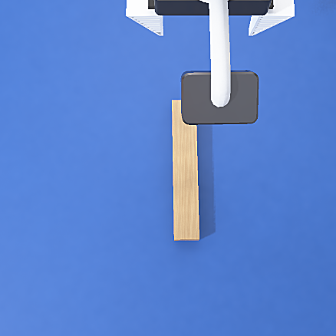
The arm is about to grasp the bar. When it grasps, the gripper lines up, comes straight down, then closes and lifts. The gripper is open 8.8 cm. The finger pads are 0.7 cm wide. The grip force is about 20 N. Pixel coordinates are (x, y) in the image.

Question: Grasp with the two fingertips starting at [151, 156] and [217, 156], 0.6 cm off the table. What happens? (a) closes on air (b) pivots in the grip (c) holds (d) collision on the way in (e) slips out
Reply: c
